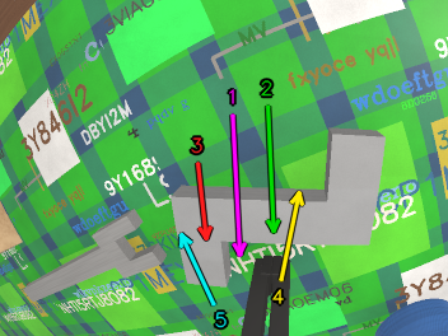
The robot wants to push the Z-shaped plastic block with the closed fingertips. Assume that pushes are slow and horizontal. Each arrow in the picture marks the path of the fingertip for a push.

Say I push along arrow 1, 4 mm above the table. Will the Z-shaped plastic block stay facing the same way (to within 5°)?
No.
